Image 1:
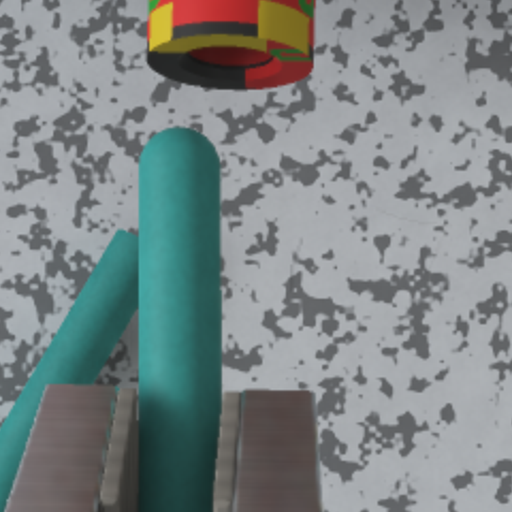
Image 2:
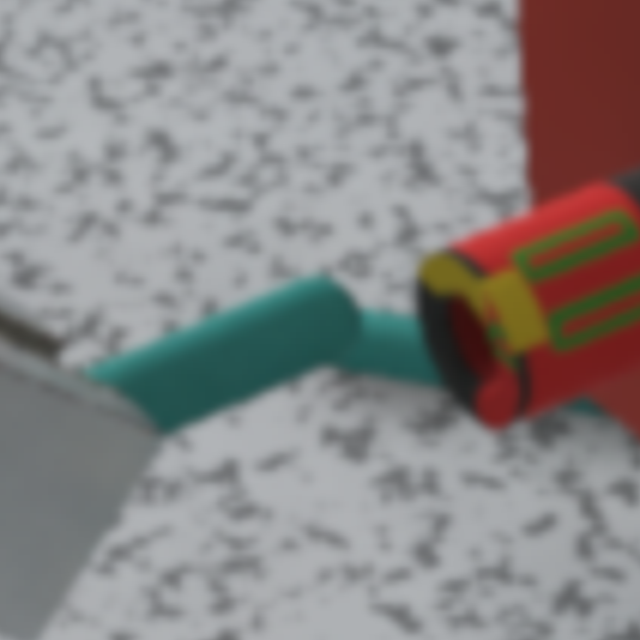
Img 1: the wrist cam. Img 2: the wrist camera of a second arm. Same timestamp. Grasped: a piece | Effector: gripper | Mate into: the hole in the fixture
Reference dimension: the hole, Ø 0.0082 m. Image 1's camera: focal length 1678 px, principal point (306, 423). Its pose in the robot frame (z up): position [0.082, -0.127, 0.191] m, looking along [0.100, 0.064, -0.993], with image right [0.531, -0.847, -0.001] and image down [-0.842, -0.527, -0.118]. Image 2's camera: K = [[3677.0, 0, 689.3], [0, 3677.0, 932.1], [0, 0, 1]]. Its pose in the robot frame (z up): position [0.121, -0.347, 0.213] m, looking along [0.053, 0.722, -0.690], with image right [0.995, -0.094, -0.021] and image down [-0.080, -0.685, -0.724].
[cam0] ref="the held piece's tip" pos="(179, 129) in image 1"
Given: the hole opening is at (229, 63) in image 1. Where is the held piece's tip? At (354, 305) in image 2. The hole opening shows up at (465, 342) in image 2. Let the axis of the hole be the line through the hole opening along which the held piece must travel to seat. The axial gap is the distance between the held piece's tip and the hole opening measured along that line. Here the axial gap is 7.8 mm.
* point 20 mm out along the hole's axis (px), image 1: (222, 274)
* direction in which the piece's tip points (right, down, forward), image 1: [-0.01, -0.99, 0.12]
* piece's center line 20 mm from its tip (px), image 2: (144, 395)
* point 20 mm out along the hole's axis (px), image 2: (256, 429)
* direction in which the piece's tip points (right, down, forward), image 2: [0.79, -0.43, 0.44]
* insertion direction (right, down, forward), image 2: [0.81, -0.42, 0.41]
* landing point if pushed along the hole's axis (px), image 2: (434, 272)
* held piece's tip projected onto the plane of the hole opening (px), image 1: (182, 45)

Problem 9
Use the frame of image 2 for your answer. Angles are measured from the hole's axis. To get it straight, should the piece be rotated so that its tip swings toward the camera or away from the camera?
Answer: Toward the camera

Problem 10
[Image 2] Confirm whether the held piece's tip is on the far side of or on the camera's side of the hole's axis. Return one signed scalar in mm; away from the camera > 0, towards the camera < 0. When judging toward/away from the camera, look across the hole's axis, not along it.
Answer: 0

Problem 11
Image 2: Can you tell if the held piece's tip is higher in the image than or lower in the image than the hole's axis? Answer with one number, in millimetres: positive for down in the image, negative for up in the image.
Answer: -6

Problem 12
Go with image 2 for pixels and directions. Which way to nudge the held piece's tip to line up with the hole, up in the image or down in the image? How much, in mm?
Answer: down, 6 mm

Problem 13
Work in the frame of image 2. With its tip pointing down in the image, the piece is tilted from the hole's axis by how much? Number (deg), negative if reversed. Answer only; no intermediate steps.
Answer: -1

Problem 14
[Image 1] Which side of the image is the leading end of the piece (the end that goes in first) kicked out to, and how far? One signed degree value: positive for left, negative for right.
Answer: 2°

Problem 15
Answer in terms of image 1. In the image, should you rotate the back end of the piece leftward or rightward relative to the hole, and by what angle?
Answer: Leftward, 2°
